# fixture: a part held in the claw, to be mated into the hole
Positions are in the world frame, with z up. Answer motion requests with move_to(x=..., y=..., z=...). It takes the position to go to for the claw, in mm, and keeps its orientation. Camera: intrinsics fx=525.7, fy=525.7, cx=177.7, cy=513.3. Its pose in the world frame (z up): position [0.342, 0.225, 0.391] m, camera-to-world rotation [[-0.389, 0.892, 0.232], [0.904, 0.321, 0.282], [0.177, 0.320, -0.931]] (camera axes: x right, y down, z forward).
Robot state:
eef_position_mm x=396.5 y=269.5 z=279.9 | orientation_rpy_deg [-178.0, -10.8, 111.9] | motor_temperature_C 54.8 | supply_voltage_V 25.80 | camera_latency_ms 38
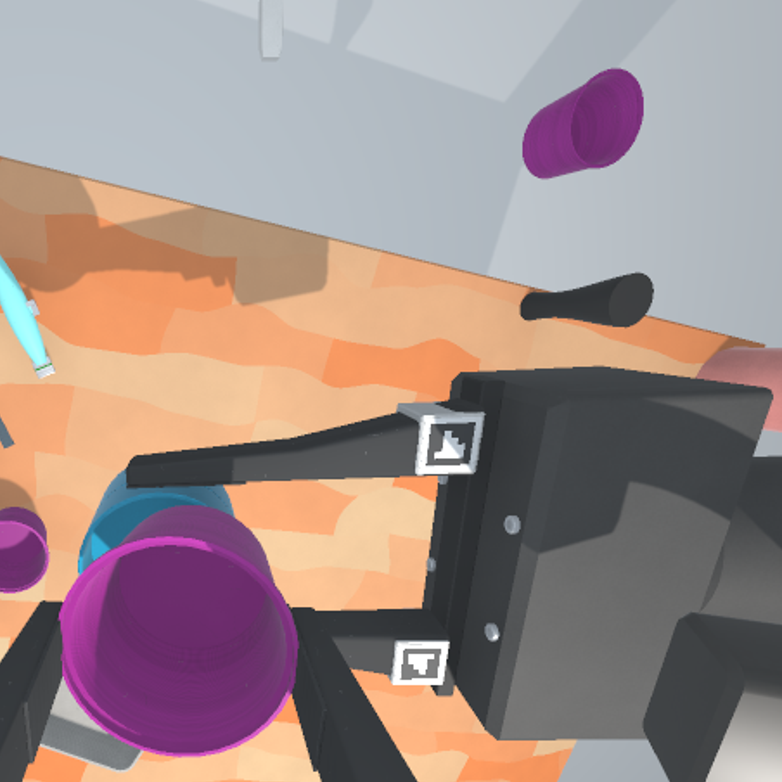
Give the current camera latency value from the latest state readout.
38 ms
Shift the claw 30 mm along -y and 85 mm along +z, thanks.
move_to(x=396.5, y=239.5, z=364.9)
